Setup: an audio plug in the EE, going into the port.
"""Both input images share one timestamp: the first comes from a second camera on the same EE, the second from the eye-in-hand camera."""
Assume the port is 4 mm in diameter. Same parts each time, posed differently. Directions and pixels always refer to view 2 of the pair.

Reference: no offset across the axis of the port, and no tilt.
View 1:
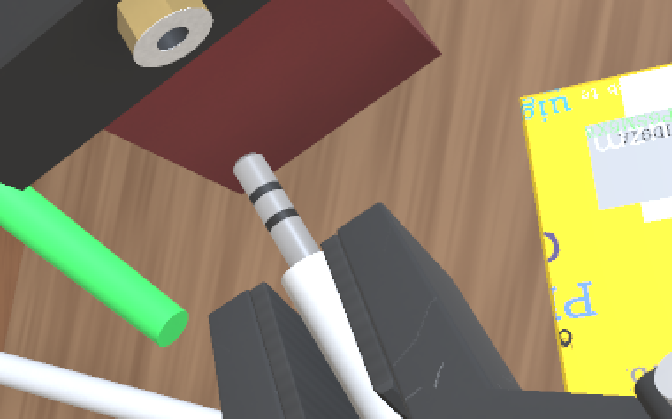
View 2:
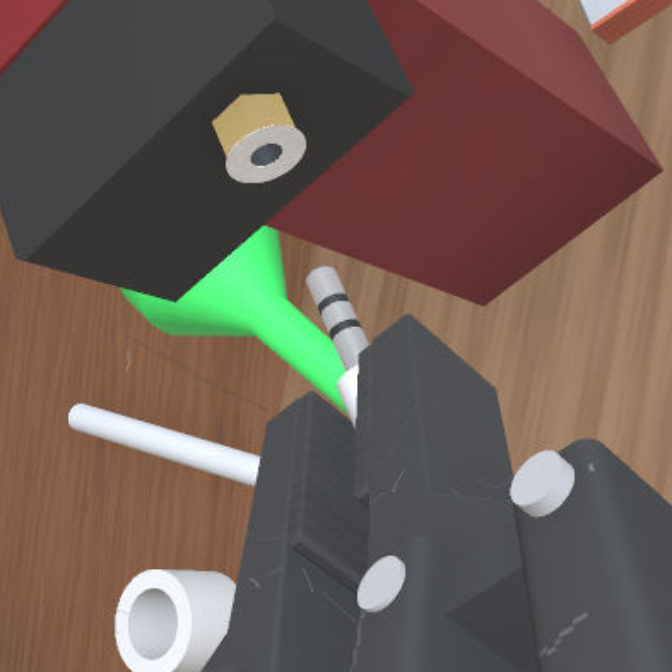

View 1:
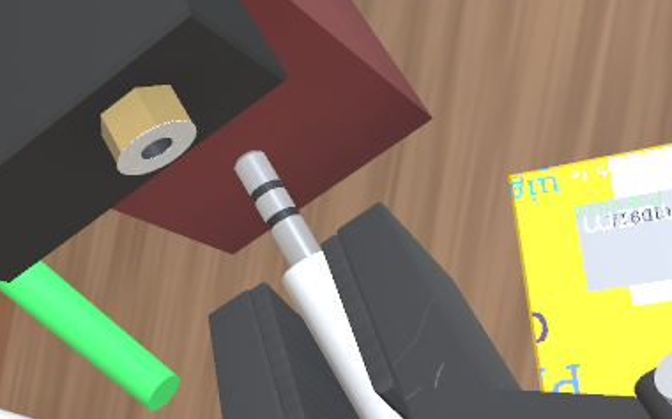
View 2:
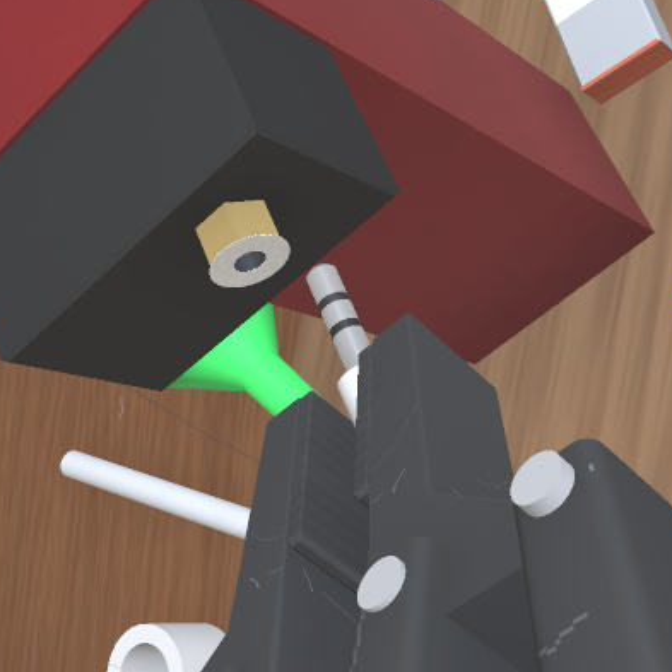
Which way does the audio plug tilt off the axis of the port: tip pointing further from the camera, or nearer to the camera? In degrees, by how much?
Nearer, 1°

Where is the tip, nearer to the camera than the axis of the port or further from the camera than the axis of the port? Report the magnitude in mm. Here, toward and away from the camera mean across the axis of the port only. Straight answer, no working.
Nearer, 5.1 mm

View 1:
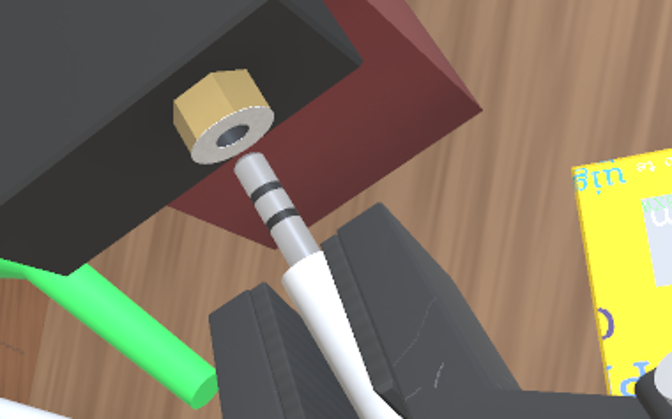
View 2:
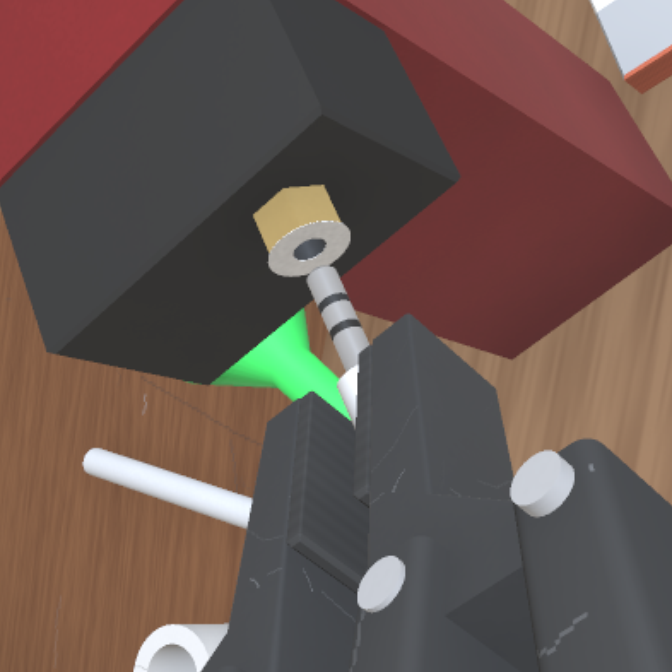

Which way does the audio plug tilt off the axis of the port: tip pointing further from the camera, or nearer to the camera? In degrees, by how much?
0°

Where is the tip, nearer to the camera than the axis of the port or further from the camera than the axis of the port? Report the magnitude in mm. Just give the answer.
0.0 mm

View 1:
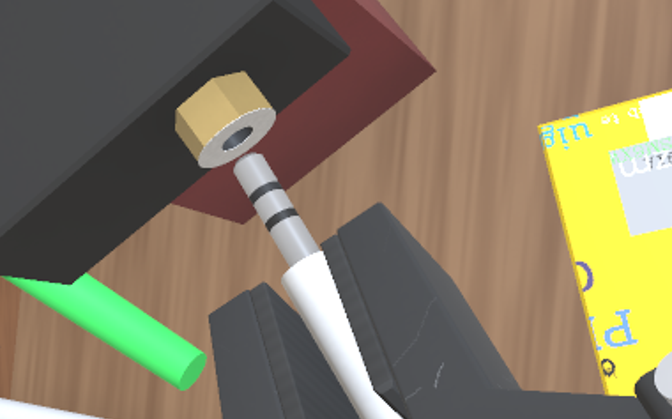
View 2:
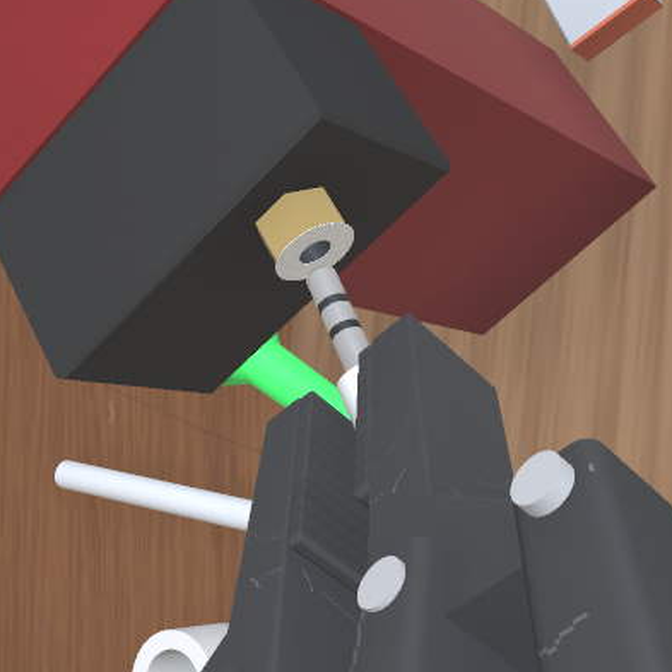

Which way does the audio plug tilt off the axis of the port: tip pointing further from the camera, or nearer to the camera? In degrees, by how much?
Further, 3°

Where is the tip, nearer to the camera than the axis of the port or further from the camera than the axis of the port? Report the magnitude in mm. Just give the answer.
Nearer, 0.7 mm

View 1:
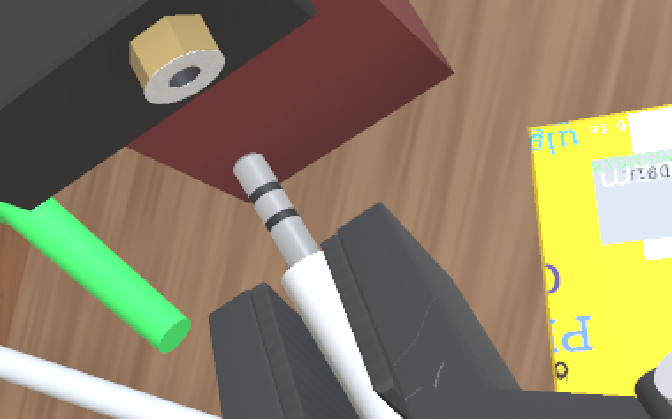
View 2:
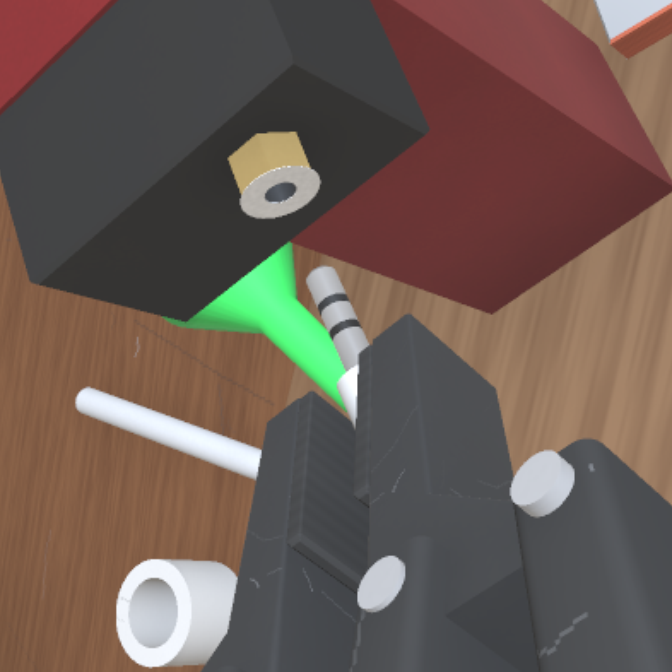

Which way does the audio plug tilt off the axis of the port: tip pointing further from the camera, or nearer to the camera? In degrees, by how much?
Further, 2°

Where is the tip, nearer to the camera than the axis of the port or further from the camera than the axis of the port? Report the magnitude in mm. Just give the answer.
Nearer, 3.6 mm
